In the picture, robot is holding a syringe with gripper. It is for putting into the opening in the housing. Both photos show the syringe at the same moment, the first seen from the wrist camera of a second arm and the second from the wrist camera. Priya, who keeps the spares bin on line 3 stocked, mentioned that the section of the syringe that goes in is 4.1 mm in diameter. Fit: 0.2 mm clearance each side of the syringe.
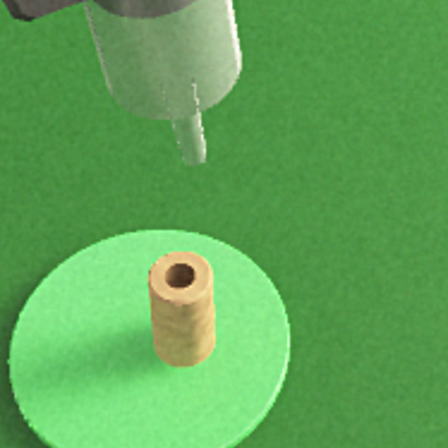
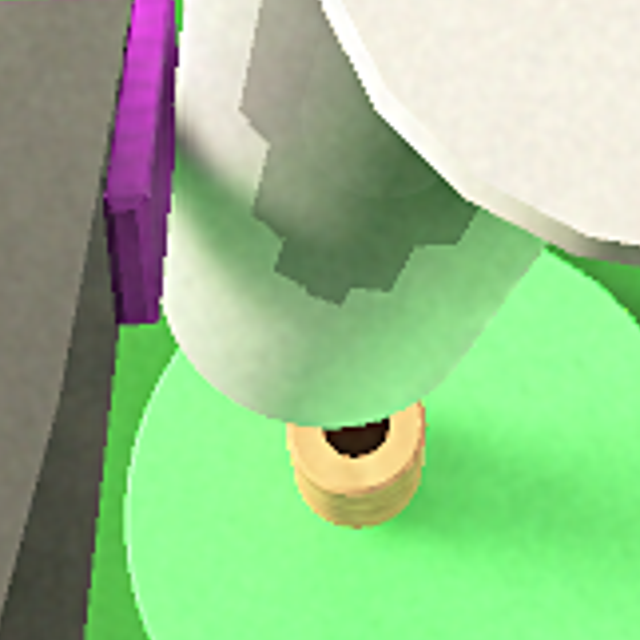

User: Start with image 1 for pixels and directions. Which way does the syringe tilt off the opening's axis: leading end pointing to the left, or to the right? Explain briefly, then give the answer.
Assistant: Leading end at (194,156)
20 mm back along its center line: (171,56)
If it were straight, that would be at (188,48)
The difference has a component of 18.3 px to the left
At about 8.34 px/mm, that's 18.3 / 8.34 = 2.2 mm
Its upper end leans asin(2.2 / 20) = 6° that way, so its leading end points to the right
=> Right
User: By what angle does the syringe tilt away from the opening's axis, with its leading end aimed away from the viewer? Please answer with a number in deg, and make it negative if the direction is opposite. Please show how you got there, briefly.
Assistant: Leading end at (194,156)
20 mm back along its center line: (171,56)
If it were straight, that would be at (188,48)
The difference has a component of 6.0 px toward the viewer
At about 5.77 px/mm, that's 6.0 / 5.77 = 1.0 mm
Its upper end leans asin(1.0 / 20) = 3° that way, so its leading end points away from the viewer
=> 3
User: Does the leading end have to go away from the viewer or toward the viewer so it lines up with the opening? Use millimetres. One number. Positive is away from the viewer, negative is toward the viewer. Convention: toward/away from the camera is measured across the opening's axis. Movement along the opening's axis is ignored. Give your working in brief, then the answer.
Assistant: Leading end at (194,156), opening at (180,275)
Gap along the axis ≈ 25.2 mm
Pushed straight in, it lands at (200,268)
Its miss has a component of 5.1 px away from the viewer
Scale that way ≈ 5.67 px/mm
Offset = 5.1 / 5.67 = 0.9 mm
=> -0.9
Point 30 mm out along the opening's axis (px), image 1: (170,138)
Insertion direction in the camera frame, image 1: [-0.05, 0.73, 0.68]
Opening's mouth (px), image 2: (356,423)
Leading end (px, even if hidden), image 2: (296,340)
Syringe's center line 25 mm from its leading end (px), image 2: (343,222)
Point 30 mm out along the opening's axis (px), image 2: (350,326)
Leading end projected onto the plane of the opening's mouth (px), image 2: (310,419)
